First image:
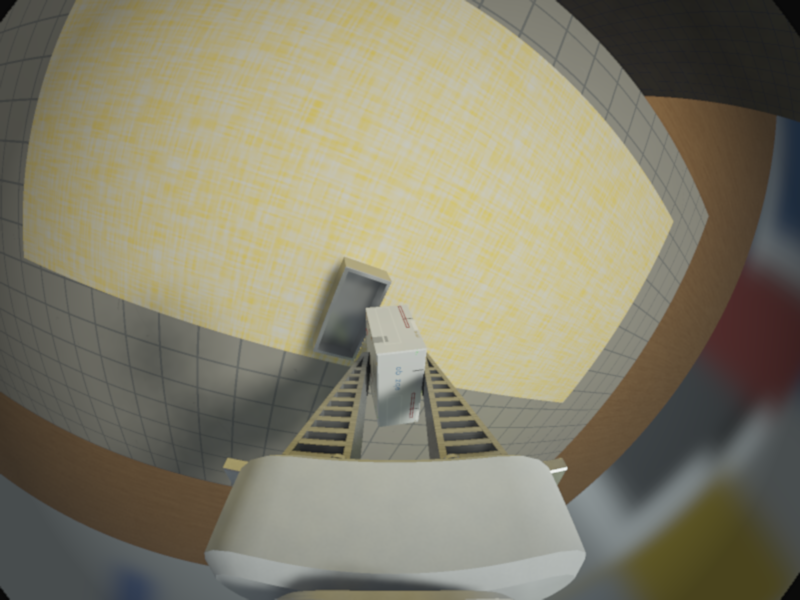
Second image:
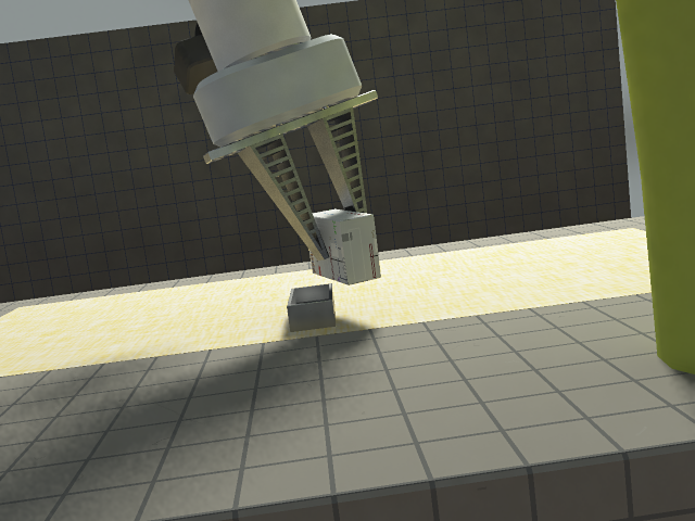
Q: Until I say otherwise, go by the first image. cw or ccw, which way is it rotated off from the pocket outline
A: ccw

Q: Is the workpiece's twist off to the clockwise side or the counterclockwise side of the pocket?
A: counterclockwise

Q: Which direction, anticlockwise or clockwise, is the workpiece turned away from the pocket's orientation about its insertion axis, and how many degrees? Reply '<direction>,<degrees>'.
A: anticlockwise,24.4

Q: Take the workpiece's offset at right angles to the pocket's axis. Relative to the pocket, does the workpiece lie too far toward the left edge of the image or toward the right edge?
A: It lies too far toward the right edge.

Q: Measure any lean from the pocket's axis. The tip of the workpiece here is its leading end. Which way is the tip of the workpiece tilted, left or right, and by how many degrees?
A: Right, 1.6 degrees

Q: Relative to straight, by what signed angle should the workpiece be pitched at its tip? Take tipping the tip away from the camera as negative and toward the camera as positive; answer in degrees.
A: -2.0°

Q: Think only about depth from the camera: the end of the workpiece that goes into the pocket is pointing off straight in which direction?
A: Toward the camera

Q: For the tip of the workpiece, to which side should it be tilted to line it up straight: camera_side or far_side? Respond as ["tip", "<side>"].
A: ["tip", "far_side"]

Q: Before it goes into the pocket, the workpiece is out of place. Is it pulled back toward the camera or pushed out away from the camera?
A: Pushed out

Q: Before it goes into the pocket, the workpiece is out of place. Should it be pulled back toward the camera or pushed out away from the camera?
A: Pulled back
